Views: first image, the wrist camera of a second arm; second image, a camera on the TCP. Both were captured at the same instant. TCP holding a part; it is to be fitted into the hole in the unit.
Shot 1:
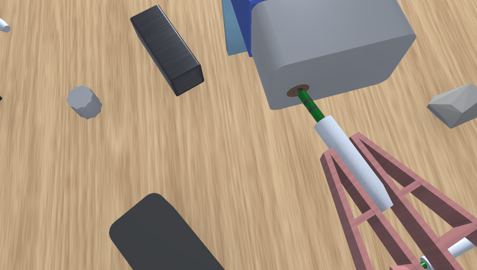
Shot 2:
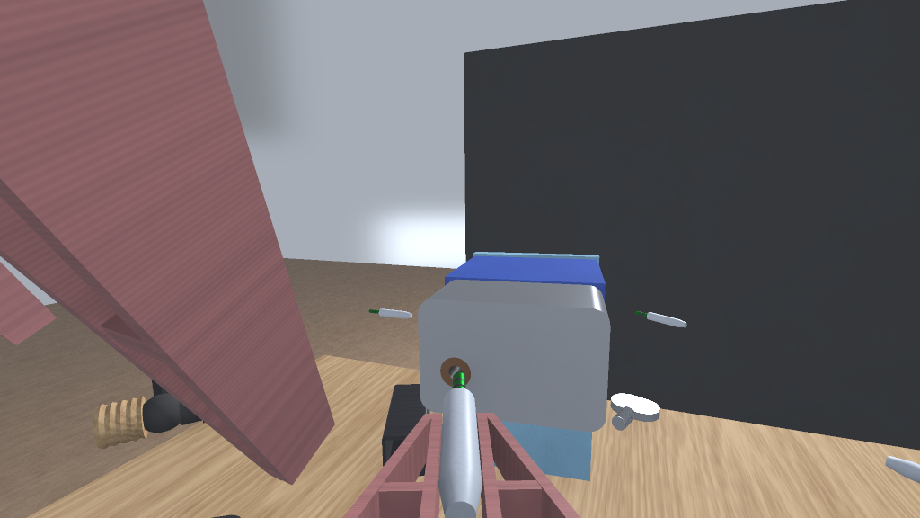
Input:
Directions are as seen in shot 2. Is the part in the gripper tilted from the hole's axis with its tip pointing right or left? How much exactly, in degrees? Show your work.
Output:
Tip at [459, 377]
50 mm back along its center line: [460, 514]
If it were straight, that would be at [379, 509]
The difference has a component of 79.3 px right
At about 6.09 px/mm, that's 79.3 / 6.09 = 13.0 mm
Its back end leans asin(13.0 / 50) = 15° that way, so its tip points left
So: Left, 15 degrees
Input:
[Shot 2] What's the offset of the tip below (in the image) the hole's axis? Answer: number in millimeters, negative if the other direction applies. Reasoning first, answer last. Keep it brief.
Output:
Tip at [459, 377], hole at [455, 372]
Gap along the axis ≈ 0.5 mm
Pushed straight in, it lands at [459, 376]
Its miss has a component of 3.6 px down in the image
Scale that way ≈ 3.45 px/mm
Offset = 3.6 / 3.45 = 1.0 mm
So: +1.0
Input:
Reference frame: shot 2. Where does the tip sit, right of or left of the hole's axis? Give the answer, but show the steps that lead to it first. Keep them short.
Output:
Tip at [459, 377], hole at [455, 372]
Gap along the axis ≈ 0.5 mm
Pushed straight in, it lands at [459, 376]
Its miss has a component of 4.0 px right
Scale that way ≈ 3.55 px/mm
Offset = 4.0 / 3.55 = 1.1 mm
So: Right
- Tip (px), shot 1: [300, 92]
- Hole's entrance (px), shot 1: [297, 90]
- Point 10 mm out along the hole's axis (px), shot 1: [306, 114]
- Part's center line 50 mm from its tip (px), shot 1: [386, 208]
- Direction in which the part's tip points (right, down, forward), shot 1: [-0.50, -0.80, 0.33]
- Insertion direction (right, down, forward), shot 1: [-0.26, -0.90, 0.36]
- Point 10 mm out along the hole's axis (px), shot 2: [445, 389]
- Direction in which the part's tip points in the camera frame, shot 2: [-0.01, -0.15, 0.99]
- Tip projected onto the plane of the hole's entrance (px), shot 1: [300, 91]
